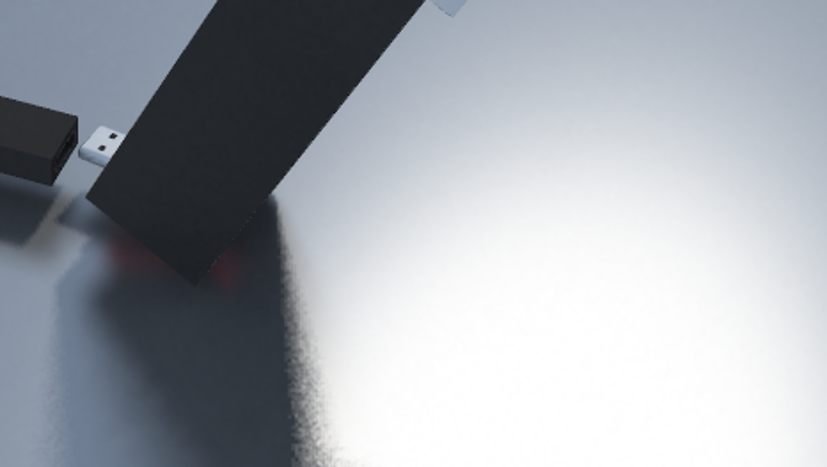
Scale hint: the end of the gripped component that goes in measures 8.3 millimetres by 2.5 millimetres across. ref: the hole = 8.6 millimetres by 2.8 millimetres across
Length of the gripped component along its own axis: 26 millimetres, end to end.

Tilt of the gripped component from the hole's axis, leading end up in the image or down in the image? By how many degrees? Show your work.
Leading end at (89, 141)
10 mm back along its center line: (142, 161)
If it were straight, that would be at (147, 156)
The difference has a component of 6.3 px down in the image
At about 6.14 px/mm, that's 6.3 / 6.14 = 1.0 mm
Its tail end leans asin(1.0 / 10) = 6° that way, so its leading end points up in the image
Answer: up, 6°
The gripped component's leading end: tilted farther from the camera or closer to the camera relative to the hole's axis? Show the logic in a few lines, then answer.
Leading end at (89, 141)
10 mm back along its center line: (142, 161)
If it were straight, that would be at (147, 156)
The difference has a component of 1.8 px closer to the camera
At about 1.46 px/mm, that's 1.8 / 1.46 = 1.2 mm
Its tail end leans asin(1.2 / 10) = 7° that way, so its leading end points farther from the camera
Answer: farther
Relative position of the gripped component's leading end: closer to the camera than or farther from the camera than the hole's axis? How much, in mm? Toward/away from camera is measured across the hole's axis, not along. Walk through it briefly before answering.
Leading end at (89, 141), hole at (65, 151)
Gap along the axis ≈ 2.8 mm
Pushed straight in, it lands at (73, 137)
Its miss has a component of 5.0 px farther from the camera
Scale that way ≈ 1.68 px/mm
Offset = 5.0 / 1.68 = 3.0 mm
Answer: farther, 3.0 mm
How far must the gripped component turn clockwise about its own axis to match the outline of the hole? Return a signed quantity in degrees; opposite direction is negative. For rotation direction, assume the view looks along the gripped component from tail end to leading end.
-2
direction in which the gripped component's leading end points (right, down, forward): [-0.88, -0.36, 0.31]
